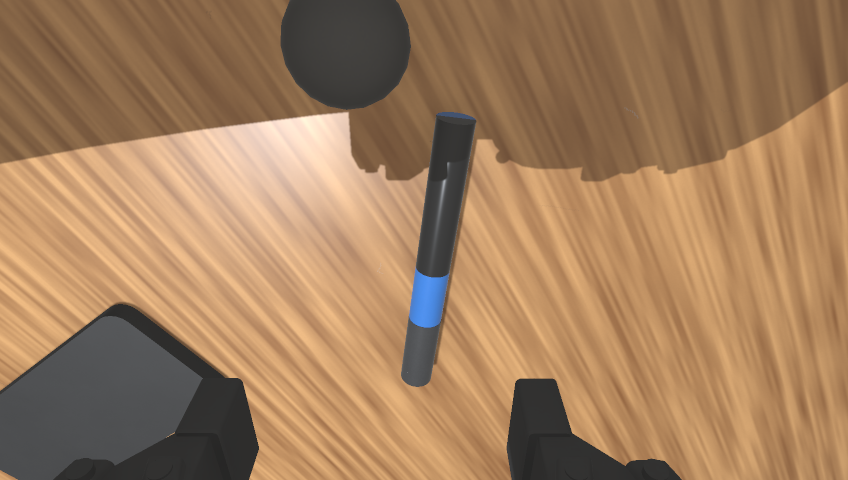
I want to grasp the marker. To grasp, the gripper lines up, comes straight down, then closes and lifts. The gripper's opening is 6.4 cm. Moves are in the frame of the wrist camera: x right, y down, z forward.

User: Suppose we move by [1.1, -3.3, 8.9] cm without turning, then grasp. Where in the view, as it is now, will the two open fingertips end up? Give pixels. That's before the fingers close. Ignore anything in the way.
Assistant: [350, 264] and [500, 264]

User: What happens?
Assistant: The fingers miss it, and close on air.

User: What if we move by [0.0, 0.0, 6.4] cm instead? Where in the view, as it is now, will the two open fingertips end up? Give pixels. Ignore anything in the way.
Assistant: [310, 356] and [480, 356]

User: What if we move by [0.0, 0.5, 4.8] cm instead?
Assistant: [300, 380] and [486, 380]

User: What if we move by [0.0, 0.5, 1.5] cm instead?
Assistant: [270, 414] and [501, 414]

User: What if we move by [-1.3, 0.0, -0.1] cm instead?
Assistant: [198, 416] and [459, 417]

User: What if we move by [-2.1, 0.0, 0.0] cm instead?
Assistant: [168, 415] and [427, 415]

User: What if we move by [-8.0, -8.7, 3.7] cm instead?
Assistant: [44, 104] and [243, 105]

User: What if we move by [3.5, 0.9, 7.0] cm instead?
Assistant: [405, 374] and [569, 374]

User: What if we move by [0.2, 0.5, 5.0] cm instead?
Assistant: [307, 378] and [491, 379]
